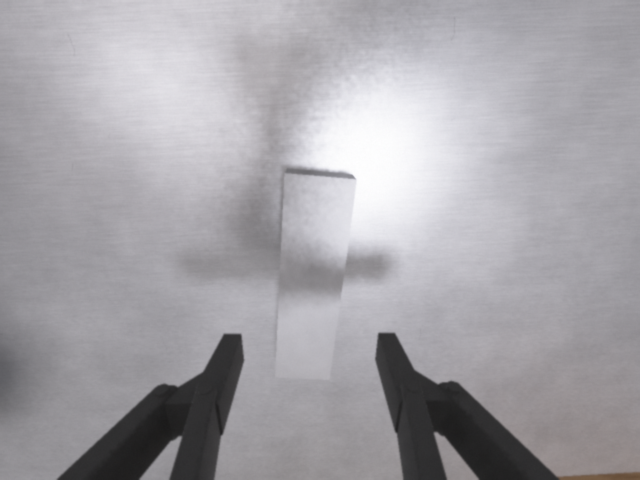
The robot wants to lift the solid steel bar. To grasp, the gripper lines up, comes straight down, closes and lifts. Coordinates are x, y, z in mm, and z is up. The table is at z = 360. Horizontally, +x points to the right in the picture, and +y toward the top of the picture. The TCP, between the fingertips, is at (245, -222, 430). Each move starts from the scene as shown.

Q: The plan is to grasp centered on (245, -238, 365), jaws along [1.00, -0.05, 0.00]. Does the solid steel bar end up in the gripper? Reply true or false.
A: true

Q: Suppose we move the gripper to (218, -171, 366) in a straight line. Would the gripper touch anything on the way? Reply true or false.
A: true

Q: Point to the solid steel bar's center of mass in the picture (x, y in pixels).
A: (310, 285)

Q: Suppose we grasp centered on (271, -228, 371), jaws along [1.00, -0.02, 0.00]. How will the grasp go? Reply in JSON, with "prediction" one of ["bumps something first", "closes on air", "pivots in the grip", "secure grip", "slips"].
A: {"prediction": "bumps something first"}

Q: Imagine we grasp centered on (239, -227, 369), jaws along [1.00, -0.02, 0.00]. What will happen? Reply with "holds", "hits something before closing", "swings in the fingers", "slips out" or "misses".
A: holds

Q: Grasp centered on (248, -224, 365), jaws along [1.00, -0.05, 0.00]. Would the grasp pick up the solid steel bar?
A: Yes.

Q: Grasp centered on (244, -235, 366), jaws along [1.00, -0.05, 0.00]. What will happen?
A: It's held firmly, and lifts cleanly.

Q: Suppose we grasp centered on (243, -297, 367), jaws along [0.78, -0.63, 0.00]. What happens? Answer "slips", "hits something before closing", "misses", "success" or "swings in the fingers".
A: hits something before closing

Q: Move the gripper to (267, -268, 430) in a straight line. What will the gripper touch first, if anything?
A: Nothing

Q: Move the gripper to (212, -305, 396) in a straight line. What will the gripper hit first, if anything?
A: Nothing
